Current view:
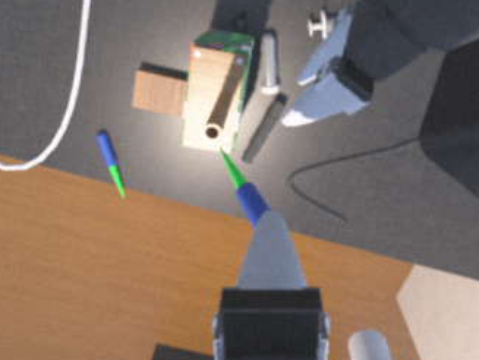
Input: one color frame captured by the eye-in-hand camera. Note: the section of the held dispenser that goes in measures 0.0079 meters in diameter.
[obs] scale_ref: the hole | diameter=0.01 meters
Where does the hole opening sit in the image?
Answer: [212, 132]
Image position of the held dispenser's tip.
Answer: [220, 147]
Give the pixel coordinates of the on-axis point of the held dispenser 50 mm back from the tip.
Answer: [245, 191]
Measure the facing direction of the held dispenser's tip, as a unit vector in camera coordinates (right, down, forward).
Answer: [-0.41, -0.37, 0.83]
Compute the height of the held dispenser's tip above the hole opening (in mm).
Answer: 8.8 mm
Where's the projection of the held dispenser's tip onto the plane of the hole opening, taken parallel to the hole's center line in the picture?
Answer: [222, 142]
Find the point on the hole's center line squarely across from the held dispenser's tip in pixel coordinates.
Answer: [210, 138]
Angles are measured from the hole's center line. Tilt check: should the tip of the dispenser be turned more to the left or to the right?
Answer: right
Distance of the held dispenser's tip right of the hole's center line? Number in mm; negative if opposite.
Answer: 8.7
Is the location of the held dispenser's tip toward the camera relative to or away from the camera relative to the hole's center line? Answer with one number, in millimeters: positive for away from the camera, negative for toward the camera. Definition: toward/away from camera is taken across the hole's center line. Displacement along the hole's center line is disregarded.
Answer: 4.6
